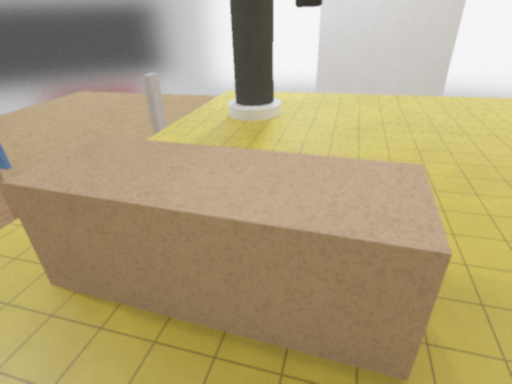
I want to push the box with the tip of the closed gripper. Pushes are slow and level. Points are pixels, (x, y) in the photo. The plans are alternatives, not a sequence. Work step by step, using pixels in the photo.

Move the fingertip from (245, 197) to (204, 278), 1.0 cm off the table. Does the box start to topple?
Center of mass: (220, 230)
The push is 1.0 cm up, and the edge of the base is 4.0 cm past the center of mass.
Tipping takes table friction over about 4.0, and most tables have less.
Answer: No

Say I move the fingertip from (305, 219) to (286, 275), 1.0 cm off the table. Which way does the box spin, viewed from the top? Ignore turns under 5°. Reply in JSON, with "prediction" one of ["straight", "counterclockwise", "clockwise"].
Center of mass: (220, 230)
Looking along the push, its line passes 4.1 cm left of the center of mass.
Pushing on the left turns it clockwise.
Answer: {"prediction": "clockwise"}

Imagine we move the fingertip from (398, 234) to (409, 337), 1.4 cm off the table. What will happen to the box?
Center of mass: (220, 230)
Looking along the push, its line passes 10.7 cm left of the center of mass.
Pushing on the left turns it clockwise.
Answer: It slides, and turns clockwise by about 25° (seen from above).
